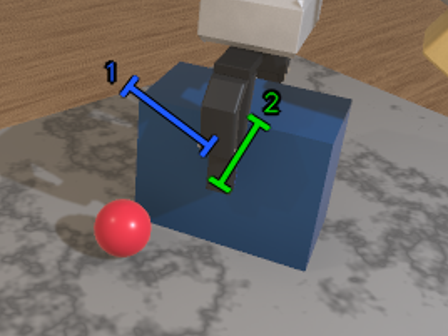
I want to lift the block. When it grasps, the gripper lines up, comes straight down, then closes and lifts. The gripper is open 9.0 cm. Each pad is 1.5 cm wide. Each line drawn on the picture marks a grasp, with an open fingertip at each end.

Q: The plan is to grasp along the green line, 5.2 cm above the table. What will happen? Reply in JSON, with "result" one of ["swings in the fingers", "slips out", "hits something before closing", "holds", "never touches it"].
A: {"result": "holds"}
